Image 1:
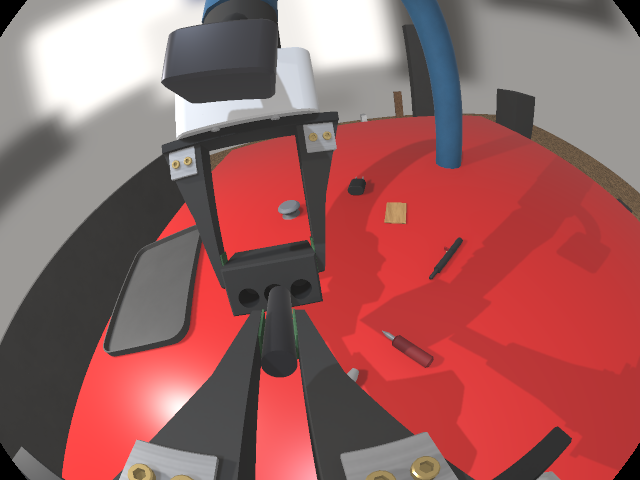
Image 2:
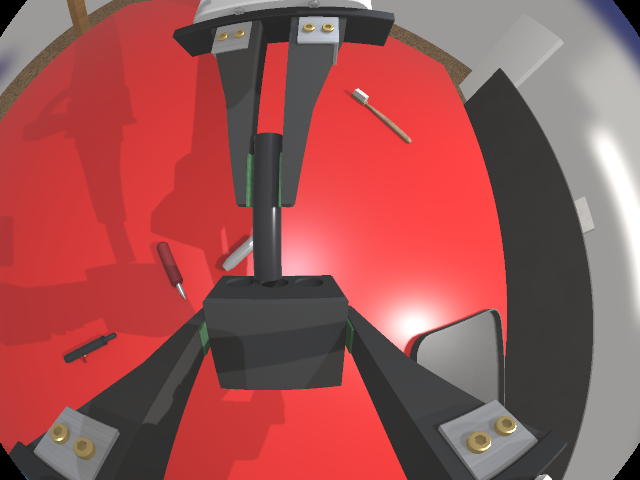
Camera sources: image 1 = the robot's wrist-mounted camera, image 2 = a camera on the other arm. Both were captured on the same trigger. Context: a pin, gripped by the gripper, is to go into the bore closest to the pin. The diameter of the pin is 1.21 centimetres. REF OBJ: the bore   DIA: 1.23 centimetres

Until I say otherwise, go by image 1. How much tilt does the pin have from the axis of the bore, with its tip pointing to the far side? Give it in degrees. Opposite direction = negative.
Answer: 0
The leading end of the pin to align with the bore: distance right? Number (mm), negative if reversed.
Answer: -3
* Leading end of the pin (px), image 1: (279, 296)
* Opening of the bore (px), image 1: (274, 294)
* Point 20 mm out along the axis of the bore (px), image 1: (273, 309)
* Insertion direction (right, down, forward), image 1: [-0.15, -0.16, 0.97]
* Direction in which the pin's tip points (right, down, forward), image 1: [-0.15, -0.16, 0.97]
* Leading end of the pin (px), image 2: (267, 276)
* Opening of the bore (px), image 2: (274, 282)
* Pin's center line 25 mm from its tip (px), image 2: (266, 218)
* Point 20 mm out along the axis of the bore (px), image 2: (273, 236)
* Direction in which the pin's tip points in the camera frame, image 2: [-0.02, 0.99, 0.16]
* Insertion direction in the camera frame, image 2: [-0.02, 0.99, 0.16]
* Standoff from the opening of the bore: 2 mm
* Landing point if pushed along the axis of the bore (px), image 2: (268, 282)
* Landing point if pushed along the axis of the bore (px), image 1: (279, 294)
